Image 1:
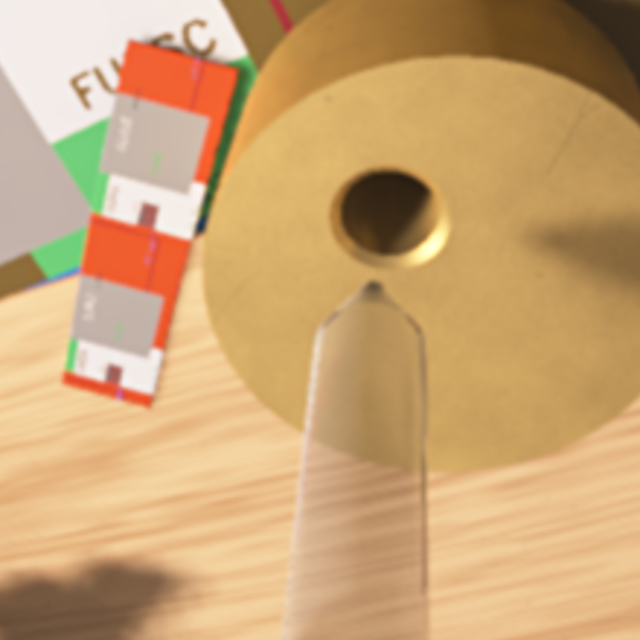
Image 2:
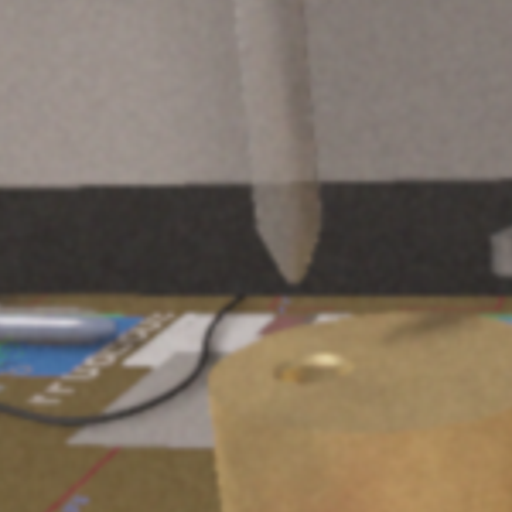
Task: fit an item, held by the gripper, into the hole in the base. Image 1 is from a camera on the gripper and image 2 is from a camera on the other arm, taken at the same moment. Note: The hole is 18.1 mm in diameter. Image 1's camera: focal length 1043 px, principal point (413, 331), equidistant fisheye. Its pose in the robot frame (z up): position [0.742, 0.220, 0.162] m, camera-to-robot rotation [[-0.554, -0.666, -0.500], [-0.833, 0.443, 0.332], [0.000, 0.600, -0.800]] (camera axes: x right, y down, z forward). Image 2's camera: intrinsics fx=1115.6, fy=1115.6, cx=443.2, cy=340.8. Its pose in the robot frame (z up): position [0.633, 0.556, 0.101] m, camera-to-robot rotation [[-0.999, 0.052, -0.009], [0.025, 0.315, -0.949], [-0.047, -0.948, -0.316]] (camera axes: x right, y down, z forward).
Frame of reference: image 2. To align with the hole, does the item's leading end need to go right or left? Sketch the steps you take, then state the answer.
Tip at (294, 279), hole at (312, 368)
Gap along the axis ≈ 25.0 mm
Pushed straight in, it lands at (303, 370)
Its miss has a component of 9.5 px left
Scale that way ≈ 3.78 px/mm
Offset = 9.5 / 3.78 = 2.5 mm
So: right
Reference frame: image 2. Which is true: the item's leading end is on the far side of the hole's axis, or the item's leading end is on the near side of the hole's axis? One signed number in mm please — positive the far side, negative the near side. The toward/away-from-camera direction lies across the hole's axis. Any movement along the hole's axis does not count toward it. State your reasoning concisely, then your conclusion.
Image 2: tip at (294, 279), hole at (312, 368)
Image 1: tip at (373, 291), hole at (389, 219)
Let g be the gap along the axis, d the offset away from image 2's camera, and s the offset to the right in image 2
s ≈ -2.5 mm
In image 2 it looks 23.3 mm out along the axis: 0.94 g + 0.33 d = 23.3
In image 1 it looks 11.5 mm out along the axis: 0.51 g - 0.59 d + 0.63 s = 11.5
Solving: g = 25.0 mm, d = -0.6 mm
So: -0.6
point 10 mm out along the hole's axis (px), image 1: (388, 249)
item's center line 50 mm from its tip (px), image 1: (361, 527)
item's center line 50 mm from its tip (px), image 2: (276, 82)
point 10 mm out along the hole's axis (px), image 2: (309, 333)
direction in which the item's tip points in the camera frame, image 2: [0.05, 0.95, 0.32]
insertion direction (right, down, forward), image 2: [0.05, 0.95, 0.32]
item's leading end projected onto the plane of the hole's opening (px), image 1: (377, 211)
